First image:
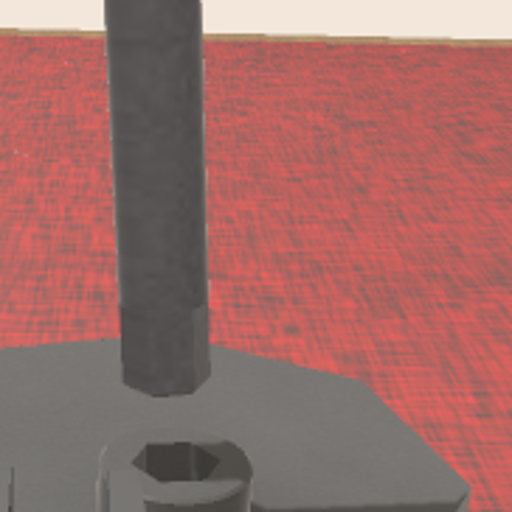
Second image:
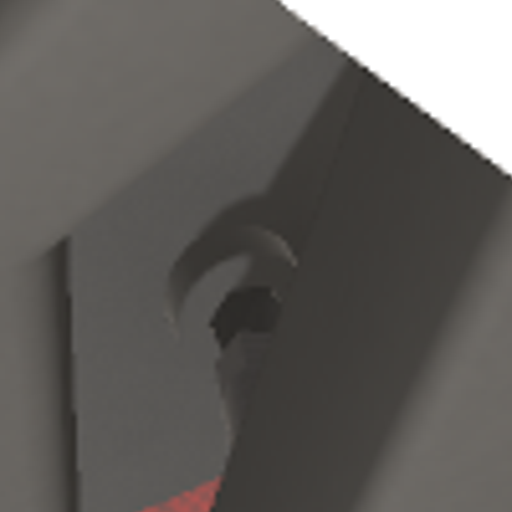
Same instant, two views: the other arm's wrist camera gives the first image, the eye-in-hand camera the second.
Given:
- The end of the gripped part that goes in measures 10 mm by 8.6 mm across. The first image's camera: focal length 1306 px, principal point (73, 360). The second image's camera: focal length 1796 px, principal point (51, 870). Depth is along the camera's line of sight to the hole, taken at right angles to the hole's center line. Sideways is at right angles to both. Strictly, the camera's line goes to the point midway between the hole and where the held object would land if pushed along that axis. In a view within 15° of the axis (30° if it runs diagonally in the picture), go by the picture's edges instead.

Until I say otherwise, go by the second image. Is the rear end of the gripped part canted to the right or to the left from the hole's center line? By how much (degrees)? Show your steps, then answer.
Leading end at (254, 362)
10 mm back along its center line: (263, 400)
If it were straight, that would be at (273, 399)
The difference has a component of 9.2 px to the left
At about 8.65 px/mm, that's 9.2 / 8.65 = 1.1 mm
Its rear end leans asin(1.1 / 10) = 6° that way, so its leading end points to the right
Answer: 6° left
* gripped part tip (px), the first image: (166, 384)
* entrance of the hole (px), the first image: (175, 461)
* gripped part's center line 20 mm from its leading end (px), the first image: (160, 211)
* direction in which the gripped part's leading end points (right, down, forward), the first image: [0.06, 0.94, 0.33]
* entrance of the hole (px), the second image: (248, 322)
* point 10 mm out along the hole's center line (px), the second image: (266, 357)
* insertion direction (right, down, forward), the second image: [-0.14, -0.65, 0.75]
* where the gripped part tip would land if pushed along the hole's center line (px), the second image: (237, 329)
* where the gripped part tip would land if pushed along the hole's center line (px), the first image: (163, 459)

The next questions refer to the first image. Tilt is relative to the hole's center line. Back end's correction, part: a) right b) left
a

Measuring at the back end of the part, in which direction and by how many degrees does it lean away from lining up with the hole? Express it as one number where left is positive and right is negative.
+5°
